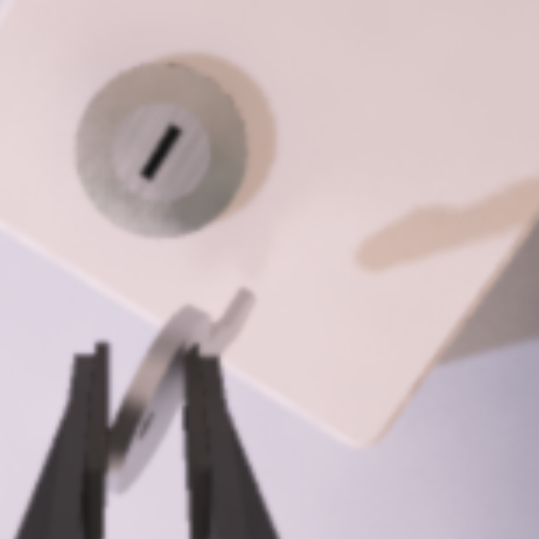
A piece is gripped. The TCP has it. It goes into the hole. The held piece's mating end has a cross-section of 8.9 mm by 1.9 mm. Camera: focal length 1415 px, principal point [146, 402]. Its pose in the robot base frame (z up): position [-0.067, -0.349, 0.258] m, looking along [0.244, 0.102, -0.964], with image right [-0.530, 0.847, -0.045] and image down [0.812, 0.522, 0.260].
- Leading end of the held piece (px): [248, 302]
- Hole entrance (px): [160, 152]
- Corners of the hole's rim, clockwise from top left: [170, 122], [183, 130], [151, 182], [138, 174]
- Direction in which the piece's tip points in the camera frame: [0.32, -0.33, 0.89]
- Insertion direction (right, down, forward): [0.04, -0.26, 0.96]
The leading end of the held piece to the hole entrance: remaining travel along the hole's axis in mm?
Can't tell exactly from nearly end-on: about 7 to 30 mm. A side view would settle it.
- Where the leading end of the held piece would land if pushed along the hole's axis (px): [246, 289]
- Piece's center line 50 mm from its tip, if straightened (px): [259, 387]
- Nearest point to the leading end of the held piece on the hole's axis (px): [158, 159]
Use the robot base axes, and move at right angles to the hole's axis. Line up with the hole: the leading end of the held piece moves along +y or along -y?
-y
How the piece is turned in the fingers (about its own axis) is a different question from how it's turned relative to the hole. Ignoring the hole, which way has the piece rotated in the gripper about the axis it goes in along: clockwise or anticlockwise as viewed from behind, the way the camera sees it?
clockwise
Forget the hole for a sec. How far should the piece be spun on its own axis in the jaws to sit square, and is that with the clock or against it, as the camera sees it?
20.5 degrees against the clock
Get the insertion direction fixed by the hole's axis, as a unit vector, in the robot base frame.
[0.00, 0.00, -1.00]
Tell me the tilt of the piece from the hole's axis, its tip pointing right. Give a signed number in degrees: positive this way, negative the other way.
16.3
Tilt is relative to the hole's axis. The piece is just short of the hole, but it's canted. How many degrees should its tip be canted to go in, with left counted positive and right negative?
+16.3°
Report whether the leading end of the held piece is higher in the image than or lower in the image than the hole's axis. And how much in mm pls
Lower, 20.9 mm
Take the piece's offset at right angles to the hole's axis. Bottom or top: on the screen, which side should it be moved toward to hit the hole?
top
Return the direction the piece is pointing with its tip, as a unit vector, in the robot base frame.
[-0.22, 0.19, -0.96]
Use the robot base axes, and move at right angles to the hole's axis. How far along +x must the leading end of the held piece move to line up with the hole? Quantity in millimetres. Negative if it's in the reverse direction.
-10.7
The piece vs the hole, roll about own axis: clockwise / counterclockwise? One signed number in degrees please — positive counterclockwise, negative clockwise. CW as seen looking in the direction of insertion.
10.2
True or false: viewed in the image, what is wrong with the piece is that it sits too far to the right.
True
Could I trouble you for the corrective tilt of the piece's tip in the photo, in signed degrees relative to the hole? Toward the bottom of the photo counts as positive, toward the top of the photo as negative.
+5.1°
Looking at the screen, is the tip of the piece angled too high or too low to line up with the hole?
Too high
